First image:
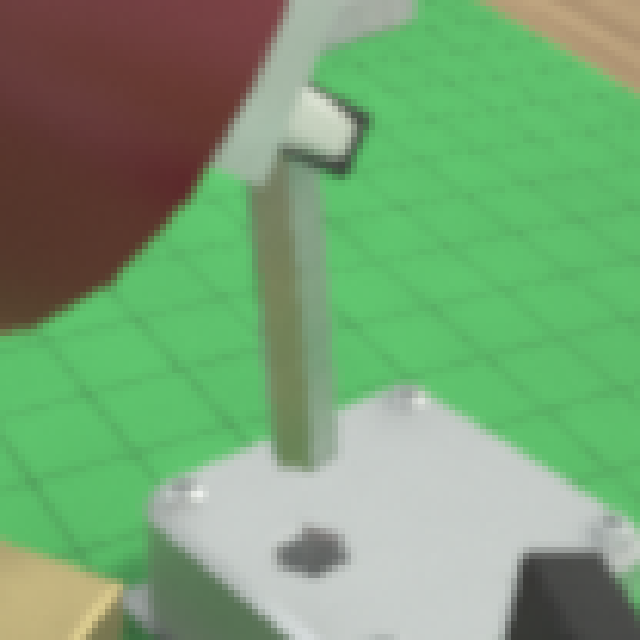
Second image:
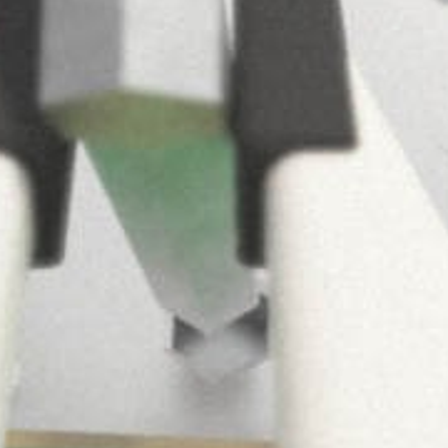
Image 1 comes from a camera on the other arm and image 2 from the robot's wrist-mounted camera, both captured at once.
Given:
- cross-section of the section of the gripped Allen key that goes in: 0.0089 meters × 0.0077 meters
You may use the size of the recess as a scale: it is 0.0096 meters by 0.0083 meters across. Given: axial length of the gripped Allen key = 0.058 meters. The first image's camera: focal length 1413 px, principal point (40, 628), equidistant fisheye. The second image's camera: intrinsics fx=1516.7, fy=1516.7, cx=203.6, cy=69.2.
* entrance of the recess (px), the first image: (309, 550)
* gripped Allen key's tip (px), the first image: (304, 455)
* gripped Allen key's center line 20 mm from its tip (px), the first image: (293, 311)
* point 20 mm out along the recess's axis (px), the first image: (314, 416)
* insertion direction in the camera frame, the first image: [0.08, 0.77, 0.64]
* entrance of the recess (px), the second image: (220, 320)
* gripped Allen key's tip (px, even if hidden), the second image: (208, 279)
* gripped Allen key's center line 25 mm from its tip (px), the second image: (184, 193)
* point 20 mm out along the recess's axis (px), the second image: (215, 247)
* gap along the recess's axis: 14.5 mm
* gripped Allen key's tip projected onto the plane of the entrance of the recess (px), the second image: (212, 328)
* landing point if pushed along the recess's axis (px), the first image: (301, 550)
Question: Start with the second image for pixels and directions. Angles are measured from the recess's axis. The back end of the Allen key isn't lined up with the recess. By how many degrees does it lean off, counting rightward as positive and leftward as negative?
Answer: -2°
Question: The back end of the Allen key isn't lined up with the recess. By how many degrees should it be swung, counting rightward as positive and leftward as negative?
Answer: +2°
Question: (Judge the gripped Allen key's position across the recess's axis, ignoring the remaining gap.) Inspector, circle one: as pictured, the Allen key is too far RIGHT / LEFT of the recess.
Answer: Left
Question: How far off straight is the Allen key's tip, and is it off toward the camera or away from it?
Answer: 5°, away from the camera
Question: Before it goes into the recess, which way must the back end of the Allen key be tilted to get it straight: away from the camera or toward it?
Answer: The back end must be tilted 5° away from the camera.
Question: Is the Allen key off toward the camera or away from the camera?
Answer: toward the camera
